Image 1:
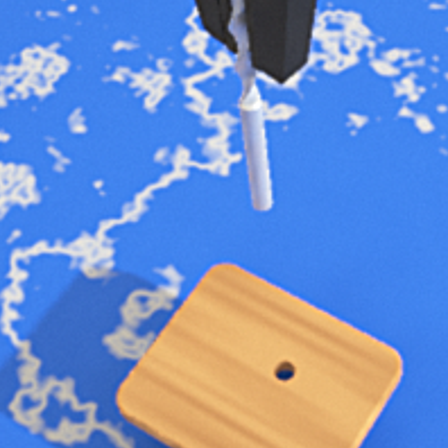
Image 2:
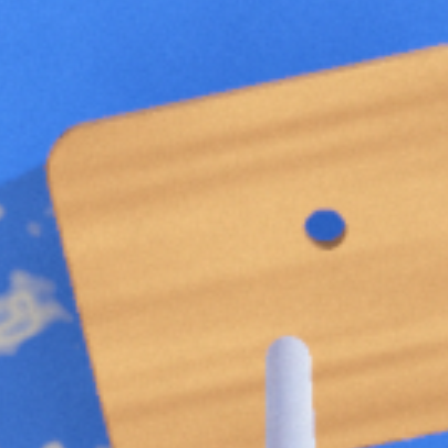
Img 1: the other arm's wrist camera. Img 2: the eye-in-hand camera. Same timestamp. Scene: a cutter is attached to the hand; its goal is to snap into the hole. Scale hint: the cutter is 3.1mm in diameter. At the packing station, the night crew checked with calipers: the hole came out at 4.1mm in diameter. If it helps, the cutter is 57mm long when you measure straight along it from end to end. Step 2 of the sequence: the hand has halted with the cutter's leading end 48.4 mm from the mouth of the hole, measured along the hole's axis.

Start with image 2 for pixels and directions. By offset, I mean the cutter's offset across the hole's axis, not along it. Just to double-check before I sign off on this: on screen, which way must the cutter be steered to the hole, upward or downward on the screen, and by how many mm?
Downward, 3 mm
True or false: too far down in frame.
False
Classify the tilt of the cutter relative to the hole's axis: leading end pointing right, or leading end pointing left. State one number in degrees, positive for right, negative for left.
0
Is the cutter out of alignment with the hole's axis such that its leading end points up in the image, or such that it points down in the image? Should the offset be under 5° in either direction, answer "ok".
ok
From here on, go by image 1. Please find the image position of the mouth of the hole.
[284, 370]
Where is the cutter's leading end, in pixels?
[262, 203]
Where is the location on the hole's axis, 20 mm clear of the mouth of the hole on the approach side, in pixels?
[278, 318]
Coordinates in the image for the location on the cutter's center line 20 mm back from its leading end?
[252, 124]
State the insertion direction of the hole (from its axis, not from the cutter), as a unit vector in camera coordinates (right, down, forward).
[0.05, 0.60, 0.80]
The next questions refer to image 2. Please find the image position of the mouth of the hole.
[325, 229]
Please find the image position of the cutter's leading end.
[287, 355]
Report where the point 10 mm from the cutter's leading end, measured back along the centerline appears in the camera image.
[289, 401]
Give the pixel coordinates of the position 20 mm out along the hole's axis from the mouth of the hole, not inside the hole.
[330, 286]
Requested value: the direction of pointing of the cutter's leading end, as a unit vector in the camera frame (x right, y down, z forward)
[0.01, -0.13, 0.99]
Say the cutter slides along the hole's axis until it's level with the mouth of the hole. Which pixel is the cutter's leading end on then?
[284, 201]
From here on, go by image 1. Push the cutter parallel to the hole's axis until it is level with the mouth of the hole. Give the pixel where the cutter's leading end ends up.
[280, 348]
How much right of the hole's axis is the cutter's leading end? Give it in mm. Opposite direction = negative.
0
